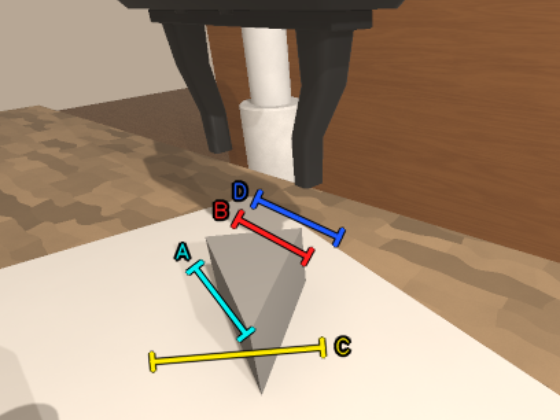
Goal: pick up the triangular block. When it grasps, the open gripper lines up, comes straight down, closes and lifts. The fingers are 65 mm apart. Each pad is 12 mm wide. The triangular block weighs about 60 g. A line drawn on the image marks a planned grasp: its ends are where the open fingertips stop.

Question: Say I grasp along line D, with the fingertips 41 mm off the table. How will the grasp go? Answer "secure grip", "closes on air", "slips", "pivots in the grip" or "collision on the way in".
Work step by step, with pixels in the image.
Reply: Open fingertips: [256, 199] and [338, 237]
Way in: clear.
Between the pads: nothing. They close 6 mm short of it.
Answer: closes on air
